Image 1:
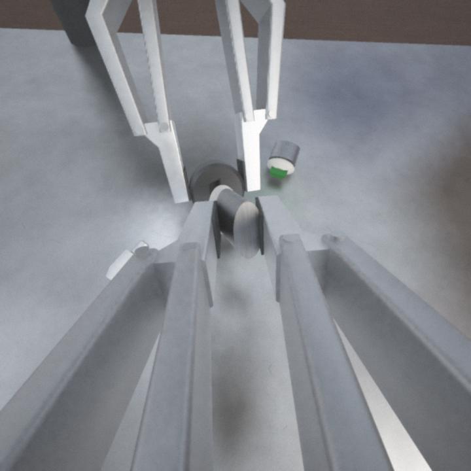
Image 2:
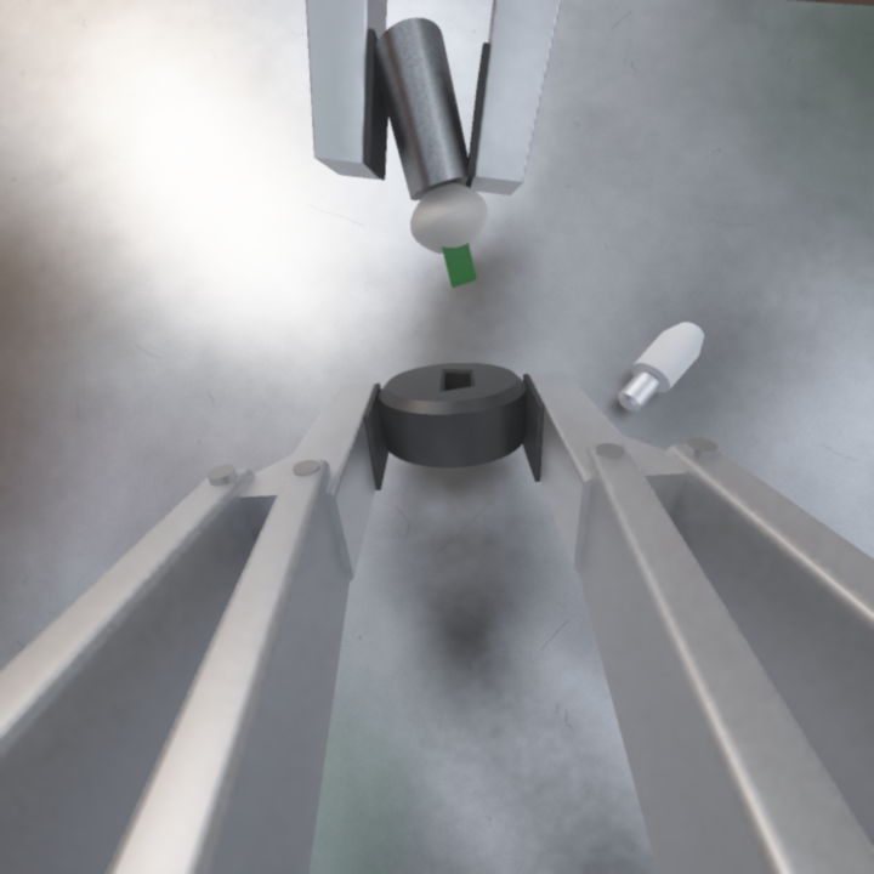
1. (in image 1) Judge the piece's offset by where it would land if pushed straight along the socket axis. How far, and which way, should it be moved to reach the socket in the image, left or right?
2.0 mm right
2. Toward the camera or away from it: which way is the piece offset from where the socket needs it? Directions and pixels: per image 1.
Toward
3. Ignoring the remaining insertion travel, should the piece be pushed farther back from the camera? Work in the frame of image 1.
Yes.
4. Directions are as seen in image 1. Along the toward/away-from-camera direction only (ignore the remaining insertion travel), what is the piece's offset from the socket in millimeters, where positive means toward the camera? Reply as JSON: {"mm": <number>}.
{"mm": 2.3}
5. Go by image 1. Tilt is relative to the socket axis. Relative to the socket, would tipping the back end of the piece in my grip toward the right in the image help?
No
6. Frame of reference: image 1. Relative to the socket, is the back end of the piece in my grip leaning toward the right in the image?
Yes
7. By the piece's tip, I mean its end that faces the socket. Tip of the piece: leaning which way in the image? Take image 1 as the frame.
Left
